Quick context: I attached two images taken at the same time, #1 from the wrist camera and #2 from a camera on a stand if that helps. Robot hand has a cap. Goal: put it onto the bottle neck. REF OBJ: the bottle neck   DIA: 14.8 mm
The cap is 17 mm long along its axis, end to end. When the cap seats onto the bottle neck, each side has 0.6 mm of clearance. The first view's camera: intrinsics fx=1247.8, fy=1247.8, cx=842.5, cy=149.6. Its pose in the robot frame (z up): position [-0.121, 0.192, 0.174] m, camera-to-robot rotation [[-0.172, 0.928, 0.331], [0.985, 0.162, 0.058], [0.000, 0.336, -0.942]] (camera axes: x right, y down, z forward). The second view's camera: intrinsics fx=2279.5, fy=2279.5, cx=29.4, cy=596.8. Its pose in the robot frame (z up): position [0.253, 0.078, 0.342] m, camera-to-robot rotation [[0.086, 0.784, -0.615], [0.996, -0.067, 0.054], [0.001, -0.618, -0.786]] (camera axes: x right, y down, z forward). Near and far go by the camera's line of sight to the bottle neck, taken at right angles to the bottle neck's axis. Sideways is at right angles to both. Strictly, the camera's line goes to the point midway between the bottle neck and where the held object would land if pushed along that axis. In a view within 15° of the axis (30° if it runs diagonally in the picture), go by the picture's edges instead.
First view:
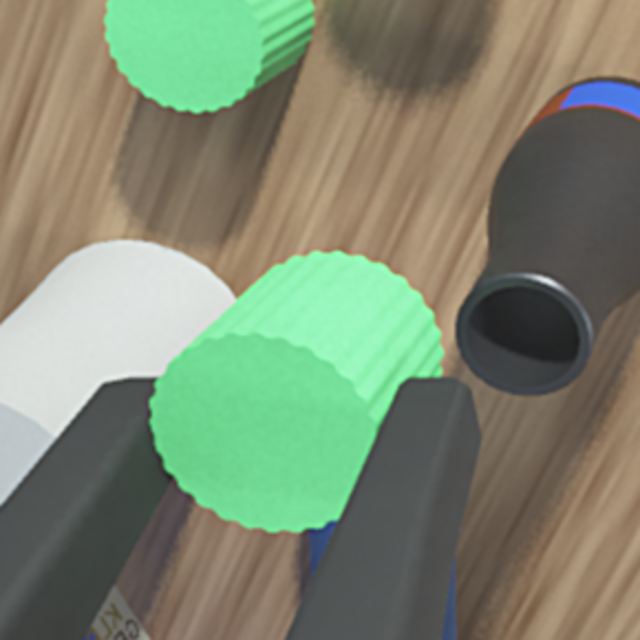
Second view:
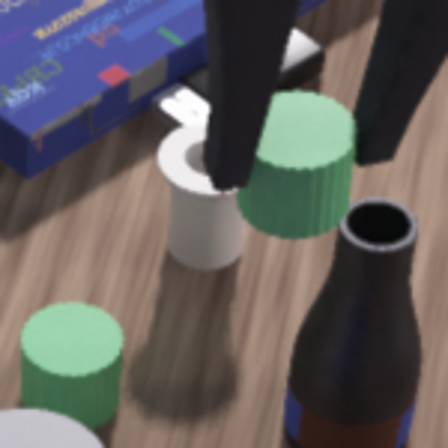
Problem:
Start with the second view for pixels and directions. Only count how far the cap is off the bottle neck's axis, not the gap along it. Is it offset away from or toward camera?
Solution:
Toward

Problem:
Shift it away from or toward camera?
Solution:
Away

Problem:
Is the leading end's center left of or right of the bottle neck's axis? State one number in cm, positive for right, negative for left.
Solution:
-1.60

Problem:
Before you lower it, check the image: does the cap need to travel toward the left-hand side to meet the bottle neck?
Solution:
No
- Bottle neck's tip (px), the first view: (523, 337)
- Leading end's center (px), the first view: (342, 344)
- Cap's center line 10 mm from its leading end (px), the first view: (298, 395)
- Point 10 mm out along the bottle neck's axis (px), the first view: (498, 385)
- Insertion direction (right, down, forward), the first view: [0.00, -0.34, 0.94]
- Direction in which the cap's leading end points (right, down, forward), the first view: [0.03, -0.34, 0.94]
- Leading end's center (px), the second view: (292, 200)
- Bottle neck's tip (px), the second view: (378, 223)
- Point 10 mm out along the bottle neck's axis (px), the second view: (385, 182)
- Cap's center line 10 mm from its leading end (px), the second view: (296, 158)
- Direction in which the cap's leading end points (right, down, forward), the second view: [0.03, 0.61, 0.79]
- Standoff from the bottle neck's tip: 0.67 cm
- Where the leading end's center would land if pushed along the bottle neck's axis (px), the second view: (289, 228)
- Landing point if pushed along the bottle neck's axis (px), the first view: (366, 313)

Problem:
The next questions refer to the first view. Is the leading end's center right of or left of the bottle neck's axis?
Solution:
Left

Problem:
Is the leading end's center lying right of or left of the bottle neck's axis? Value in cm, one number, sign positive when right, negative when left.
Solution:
-1.51
